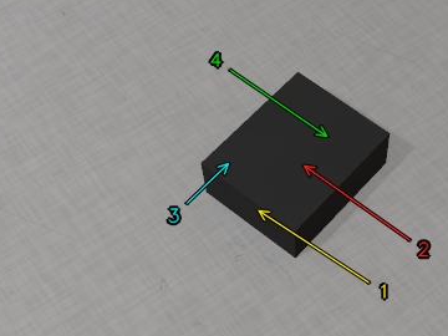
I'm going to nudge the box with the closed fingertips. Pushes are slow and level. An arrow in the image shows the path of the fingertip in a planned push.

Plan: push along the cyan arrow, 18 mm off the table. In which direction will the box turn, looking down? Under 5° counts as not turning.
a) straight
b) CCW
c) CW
c
